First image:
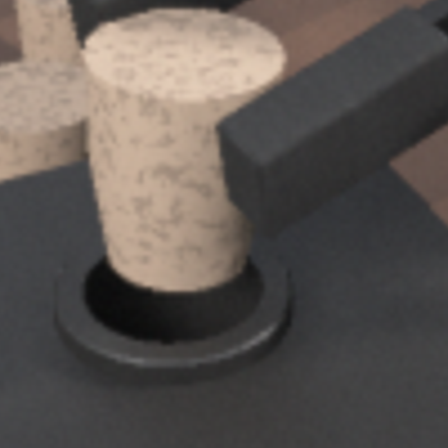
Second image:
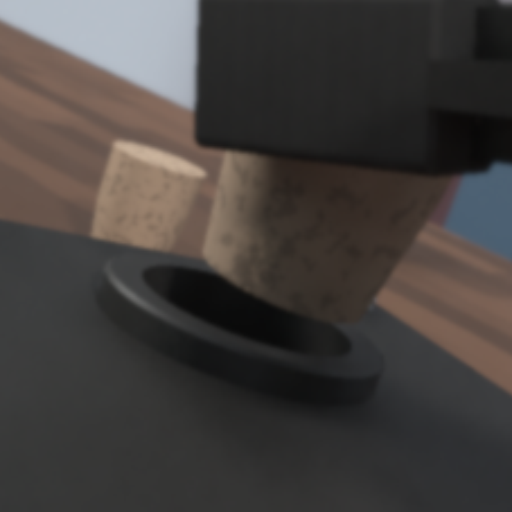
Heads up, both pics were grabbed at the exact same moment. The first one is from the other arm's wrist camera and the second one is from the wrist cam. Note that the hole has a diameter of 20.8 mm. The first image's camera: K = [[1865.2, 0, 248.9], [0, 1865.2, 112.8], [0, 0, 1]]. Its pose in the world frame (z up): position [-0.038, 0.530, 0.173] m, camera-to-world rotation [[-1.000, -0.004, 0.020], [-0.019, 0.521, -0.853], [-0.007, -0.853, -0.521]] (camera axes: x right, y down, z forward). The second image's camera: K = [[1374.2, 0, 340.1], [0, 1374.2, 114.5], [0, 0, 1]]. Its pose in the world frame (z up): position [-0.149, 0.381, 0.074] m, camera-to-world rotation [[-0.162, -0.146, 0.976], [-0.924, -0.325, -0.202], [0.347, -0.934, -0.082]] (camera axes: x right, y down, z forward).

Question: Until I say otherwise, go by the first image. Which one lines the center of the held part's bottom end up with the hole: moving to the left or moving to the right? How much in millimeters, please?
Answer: left, 0.7 mm

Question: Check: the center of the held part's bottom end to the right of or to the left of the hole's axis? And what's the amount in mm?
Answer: right, 0.7 mm

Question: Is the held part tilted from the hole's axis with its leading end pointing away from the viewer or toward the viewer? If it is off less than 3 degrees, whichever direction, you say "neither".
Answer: neither

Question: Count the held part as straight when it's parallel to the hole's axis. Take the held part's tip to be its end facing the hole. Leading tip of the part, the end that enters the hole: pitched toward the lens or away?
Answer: Toward the lens

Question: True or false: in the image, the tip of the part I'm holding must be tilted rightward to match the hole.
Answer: True

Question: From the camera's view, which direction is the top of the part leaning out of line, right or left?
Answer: Right

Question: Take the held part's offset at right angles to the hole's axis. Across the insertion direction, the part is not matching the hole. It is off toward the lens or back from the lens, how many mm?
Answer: Back from the lens, 2.1 mm.
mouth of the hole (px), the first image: (173, 287)
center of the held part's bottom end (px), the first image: (177, 251)
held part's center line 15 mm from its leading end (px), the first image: (181, 138)
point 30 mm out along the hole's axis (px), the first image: (165, 60)
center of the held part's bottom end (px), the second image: (283, 283)
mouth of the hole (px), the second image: (247, 309)
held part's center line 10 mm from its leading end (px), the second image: (325, 185)
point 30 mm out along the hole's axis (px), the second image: (359, 6)
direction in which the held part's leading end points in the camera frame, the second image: [-0.39, 0.91, 0.12]
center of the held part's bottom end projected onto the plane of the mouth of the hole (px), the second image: (270, 317)
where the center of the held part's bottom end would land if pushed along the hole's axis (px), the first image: (178, 276)

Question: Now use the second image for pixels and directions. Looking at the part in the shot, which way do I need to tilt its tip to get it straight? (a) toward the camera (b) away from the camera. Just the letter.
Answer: a

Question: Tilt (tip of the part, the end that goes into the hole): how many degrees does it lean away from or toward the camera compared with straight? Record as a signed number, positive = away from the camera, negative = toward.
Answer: 2°
